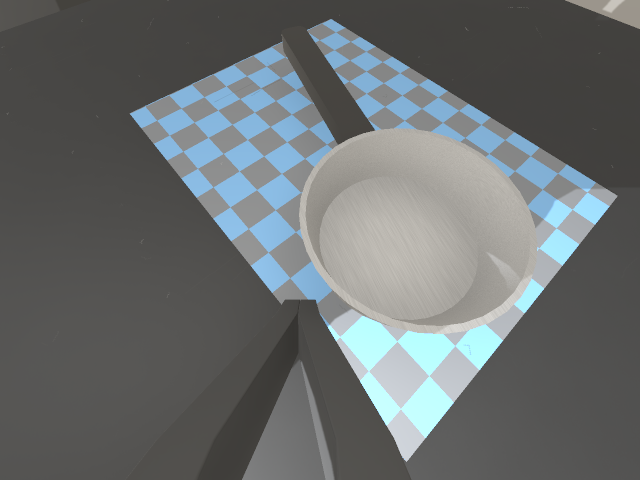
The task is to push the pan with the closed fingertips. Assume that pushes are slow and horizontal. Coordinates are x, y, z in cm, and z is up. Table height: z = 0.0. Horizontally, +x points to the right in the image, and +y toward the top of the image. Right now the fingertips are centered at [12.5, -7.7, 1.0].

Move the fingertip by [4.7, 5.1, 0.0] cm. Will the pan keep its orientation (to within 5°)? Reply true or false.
true
